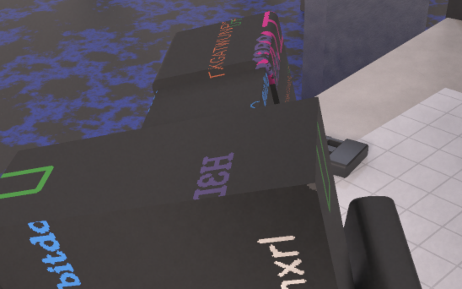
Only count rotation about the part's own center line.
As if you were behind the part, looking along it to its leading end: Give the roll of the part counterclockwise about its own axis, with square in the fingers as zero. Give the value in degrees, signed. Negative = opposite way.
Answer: 17
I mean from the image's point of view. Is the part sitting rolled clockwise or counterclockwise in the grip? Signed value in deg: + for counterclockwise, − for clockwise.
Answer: 17
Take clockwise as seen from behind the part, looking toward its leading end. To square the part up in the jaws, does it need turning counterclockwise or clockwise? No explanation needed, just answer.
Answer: clockwise
